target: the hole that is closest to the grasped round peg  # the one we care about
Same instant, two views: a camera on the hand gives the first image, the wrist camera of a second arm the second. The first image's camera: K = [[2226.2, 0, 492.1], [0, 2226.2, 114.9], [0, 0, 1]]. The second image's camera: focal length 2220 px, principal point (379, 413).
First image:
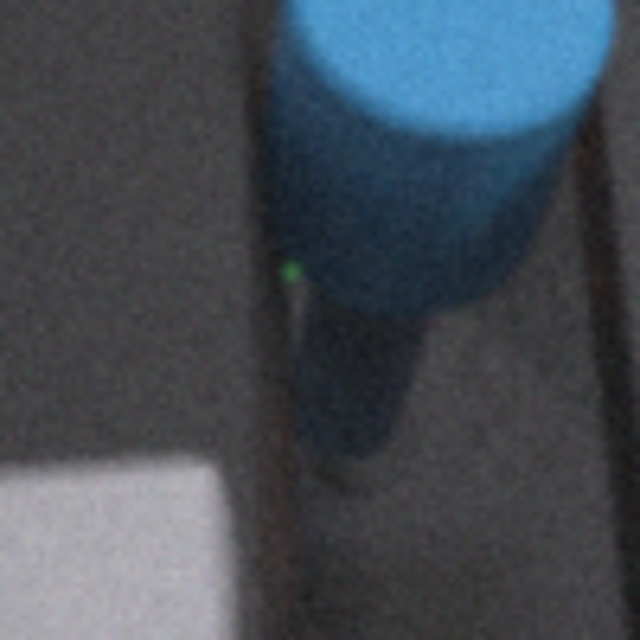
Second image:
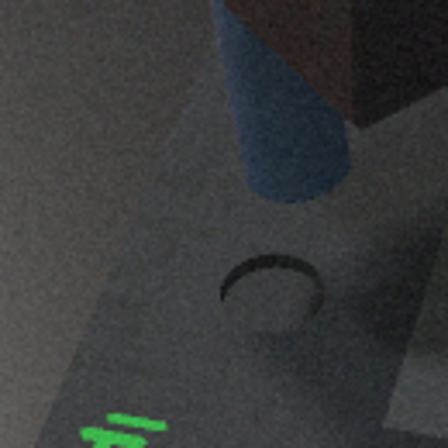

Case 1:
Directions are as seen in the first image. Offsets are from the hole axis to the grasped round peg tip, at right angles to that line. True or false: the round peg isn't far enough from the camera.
True
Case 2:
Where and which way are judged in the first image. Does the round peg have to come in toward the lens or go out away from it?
out
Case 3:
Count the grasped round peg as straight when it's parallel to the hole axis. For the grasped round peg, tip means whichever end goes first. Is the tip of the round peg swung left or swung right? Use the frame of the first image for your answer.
It's swung left.
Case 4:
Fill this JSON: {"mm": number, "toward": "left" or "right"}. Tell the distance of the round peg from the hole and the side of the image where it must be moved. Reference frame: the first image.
{"mm": 1, "toward": "right"}
